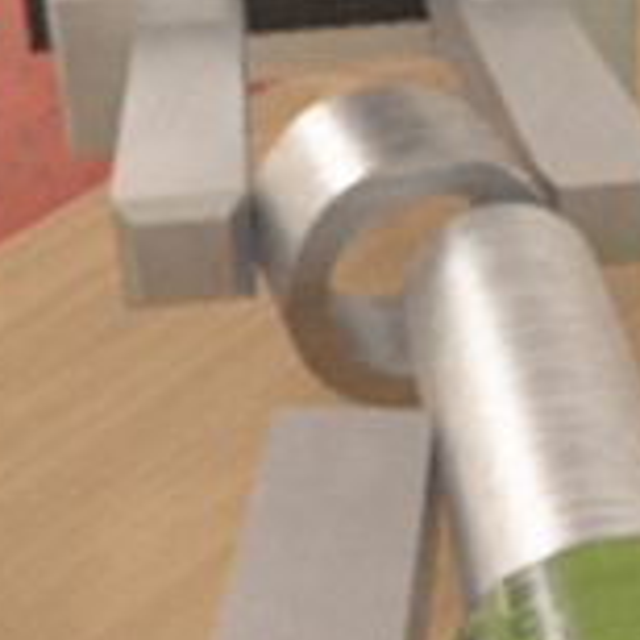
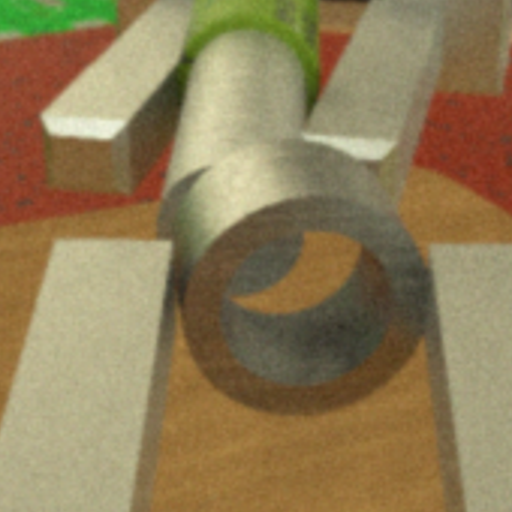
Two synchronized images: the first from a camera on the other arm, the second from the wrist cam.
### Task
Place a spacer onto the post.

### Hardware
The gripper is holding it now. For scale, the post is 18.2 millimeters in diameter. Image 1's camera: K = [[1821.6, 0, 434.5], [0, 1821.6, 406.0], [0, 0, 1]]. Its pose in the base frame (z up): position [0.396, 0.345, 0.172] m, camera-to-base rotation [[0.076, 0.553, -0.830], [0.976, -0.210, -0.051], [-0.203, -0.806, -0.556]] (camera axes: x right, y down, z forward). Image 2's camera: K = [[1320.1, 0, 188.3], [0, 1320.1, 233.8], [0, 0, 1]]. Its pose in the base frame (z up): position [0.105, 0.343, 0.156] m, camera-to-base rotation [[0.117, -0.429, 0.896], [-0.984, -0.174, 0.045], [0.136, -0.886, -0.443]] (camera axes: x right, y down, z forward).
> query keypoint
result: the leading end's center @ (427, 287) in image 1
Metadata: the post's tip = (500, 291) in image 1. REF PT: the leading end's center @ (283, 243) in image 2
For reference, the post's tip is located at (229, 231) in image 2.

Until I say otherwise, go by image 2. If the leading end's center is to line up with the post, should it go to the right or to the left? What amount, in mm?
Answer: 7 mm left
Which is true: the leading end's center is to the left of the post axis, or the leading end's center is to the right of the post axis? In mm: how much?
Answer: 7 mm right
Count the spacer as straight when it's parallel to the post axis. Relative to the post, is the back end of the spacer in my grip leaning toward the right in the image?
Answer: Yes
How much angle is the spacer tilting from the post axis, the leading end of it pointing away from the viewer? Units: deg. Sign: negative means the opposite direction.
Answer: 1.0
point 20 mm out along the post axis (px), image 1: (472, 196)
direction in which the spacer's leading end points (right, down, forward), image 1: [0.28, 0.52, -0.81]
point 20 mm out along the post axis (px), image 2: (220, 313)
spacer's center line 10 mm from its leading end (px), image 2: (297, 282)
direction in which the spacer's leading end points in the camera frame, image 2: [-0.10, -0.43, 0.90]
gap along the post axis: 3 mm
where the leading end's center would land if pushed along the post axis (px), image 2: (283, 234)
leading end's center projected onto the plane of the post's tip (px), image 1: (430, 301)
